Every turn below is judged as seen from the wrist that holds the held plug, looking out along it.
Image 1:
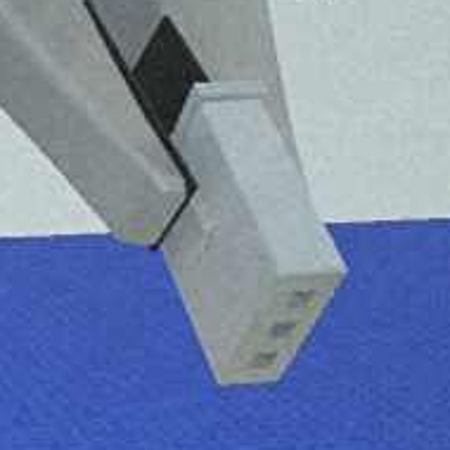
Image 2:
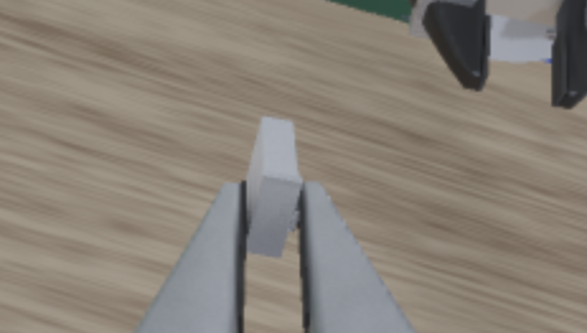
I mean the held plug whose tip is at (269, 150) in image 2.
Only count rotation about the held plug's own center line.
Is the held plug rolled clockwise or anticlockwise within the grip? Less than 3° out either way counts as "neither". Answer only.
Clockwise
